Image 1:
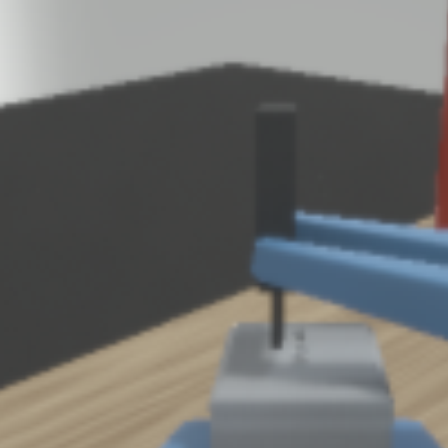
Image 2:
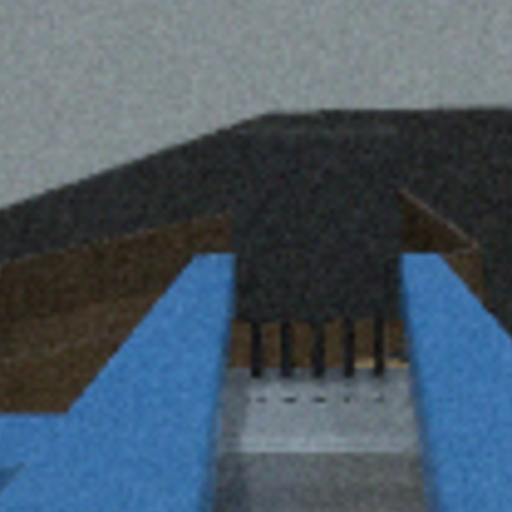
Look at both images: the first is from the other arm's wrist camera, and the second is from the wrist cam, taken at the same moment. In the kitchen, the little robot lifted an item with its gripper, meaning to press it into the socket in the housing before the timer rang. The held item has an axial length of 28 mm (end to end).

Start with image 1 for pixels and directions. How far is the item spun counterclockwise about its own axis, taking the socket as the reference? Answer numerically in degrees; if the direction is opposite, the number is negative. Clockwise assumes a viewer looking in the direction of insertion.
0
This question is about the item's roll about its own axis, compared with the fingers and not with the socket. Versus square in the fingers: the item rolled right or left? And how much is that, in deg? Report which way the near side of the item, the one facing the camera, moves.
0°
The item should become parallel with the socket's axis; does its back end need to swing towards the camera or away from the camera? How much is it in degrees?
0°
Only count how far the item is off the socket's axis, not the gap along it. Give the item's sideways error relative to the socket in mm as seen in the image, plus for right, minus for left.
-2.6 mm
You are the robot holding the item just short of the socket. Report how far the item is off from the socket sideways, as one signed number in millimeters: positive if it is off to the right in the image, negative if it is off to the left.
-2.6 mm
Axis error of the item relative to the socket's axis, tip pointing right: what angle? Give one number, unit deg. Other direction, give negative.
0
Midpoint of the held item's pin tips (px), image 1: (278, 333)
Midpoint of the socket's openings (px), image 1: (299, 345)
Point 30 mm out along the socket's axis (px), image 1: (299, 105)
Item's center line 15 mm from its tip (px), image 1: (277, 216)
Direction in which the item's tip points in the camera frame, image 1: [0.00, 0.97, 0.24]
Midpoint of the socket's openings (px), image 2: (319, 398)
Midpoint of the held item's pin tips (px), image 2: (318, 375)
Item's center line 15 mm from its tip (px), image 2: (316, 248)
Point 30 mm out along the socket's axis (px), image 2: (316, 134)
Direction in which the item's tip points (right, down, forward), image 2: [0.01, 0.98, 0.19]
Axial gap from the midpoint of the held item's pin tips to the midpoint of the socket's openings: 1.6 mm
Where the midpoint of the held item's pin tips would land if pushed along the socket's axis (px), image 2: (318, 388)
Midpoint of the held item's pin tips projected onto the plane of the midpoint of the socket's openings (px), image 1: (278, 345)
